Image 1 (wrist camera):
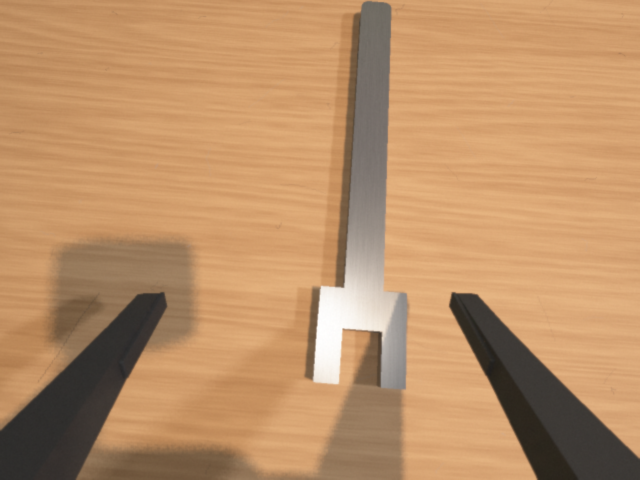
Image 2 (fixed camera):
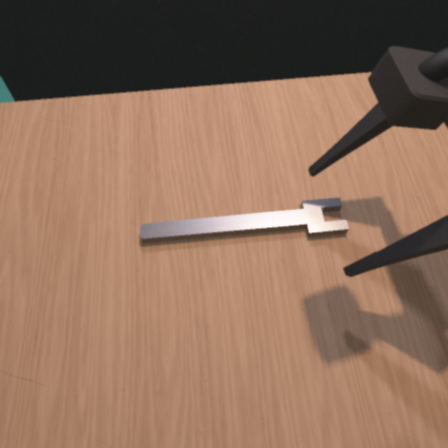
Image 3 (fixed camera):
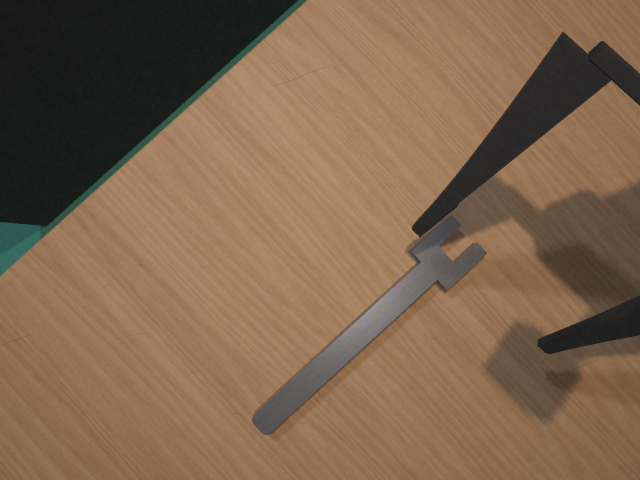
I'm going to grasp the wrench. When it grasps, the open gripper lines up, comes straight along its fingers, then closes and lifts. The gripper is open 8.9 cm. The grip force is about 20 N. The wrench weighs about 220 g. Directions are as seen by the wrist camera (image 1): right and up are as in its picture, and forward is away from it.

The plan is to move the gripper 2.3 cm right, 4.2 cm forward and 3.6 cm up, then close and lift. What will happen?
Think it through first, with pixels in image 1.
Open fingertips: (261, 197) and (470, 199)
Their height above the table: 0.6 cm
Way in: clear.
The fingers overlap it by 0.6 cm from their tips.
Width at the pads: 1.5 cm
Once gripped, the pads press on it about 5° from head-on.
Weight: about 220 g
Center of mass: (367, 183)
The pads can hold that.
Answer: It's held firmly, and lifts cleanly.
